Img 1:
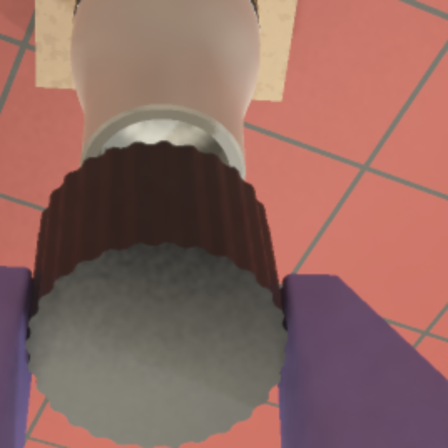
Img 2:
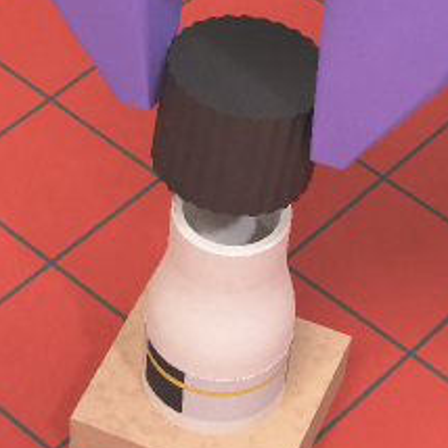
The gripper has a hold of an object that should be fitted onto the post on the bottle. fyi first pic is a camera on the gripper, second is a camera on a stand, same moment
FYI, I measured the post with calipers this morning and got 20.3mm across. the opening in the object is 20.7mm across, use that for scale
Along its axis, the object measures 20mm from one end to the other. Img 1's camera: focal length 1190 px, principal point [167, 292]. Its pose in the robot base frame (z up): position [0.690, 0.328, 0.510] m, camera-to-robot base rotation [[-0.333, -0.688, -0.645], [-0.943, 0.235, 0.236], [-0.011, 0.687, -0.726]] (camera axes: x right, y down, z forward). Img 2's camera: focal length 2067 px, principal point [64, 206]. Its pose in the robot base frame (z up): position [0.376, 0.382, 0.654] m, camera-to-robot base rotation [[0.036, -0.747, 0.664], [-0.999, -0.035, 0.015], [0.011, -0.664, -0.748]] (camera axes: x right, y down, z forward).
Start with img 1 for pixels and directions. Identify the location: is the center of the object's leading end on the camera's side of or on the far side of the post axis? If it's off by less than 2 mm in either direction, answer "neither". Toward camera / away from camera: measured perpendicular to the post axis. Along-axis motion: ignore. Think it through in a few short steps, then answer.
Img 1: leading end at [154, 242], post at [162, 175]
Img 2: leading end at [231, 161], post at [231, 208]
Let g be the gap along the axis, d the offset away from img 1's camera, and s the offset to the right in img 1
s ≈ -0.8 mm
In img 1 it looks 7.7 mm out along the axis: 0.61 g + 0.79 d = 7.7
In img 2 it looks 7.6 mm out along the axis: 0.67 g - 0.72 d - 0.2 s = 7.6
Solving: g = 11.8 mm, d = 0.6 mm
So: neither

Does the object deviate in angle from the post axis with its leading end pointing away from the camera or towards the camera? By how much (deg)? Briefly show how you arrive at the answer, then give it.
Leading end at [154, 242]
20 mm back along its center line: [157, 351]
If it were straight, that would be at [150, 370]
The difference has a component of 17.9 px towards the camera
At about 6.73 px/mm, that's 17.9 / 6.73 = 2.7 mm
Its back end leans asin(2.7 / 20) = 8° that way, so its leading end points away from the camera
So: 8° away

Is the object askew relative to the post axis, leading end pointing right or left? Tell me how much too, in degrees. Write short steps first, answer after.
Leading end at [154, 242]
20 mm back along its center line: [157, 351]
If it were straight, that would be at [150, 370]
The difference has a component of 6.6 px right
At about 9.8 px/mm, that's 6.6 / 9.8 = 0.7 mm
Its back end leans asin(0.7 / 20) = 2° that way, so its leading end points left
So: 2° left
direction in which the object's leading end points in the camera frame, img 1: [-0.03, -0.58, 0.81]
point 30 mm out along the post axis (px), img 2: [245, 82]
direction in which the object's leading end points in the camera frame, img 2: [-0.09, 0.74, 0.67]
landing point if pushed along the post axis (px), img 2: [226, 209]
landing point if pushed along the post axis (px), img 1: [156, 179]
